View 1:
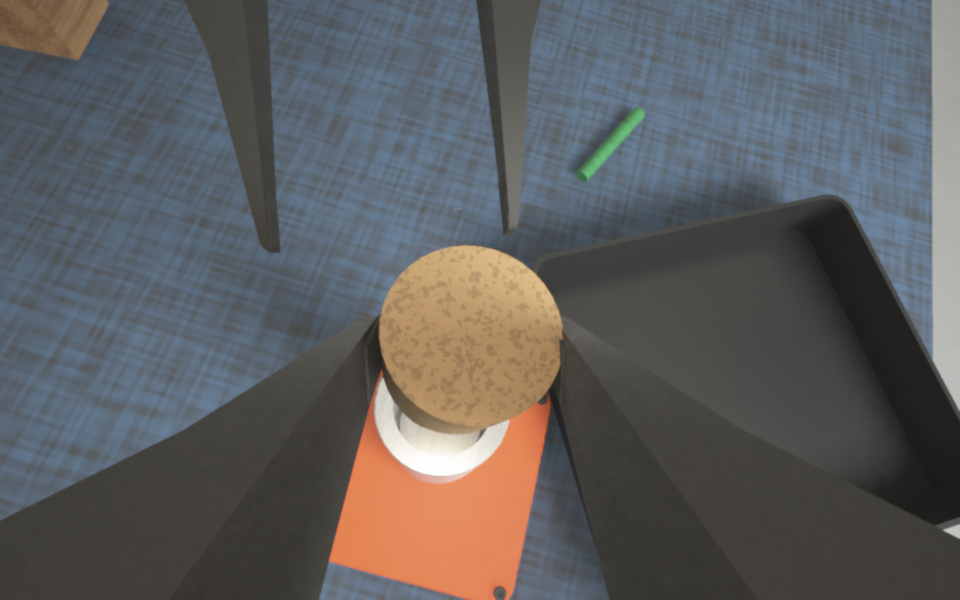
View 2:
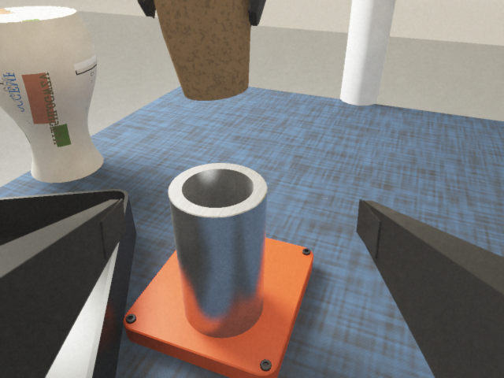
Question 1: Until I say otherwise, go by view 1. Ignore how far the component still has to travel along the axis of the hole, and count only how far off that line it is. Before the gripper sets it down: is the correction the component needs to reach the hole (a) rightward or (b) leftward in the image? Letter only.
a
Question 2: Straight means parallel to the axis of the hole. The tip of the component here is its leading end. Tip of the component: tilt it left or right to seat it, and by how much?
Right by 6°
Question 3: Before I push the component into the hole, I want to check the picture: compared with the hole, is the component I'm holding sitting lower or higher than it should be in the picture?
lower
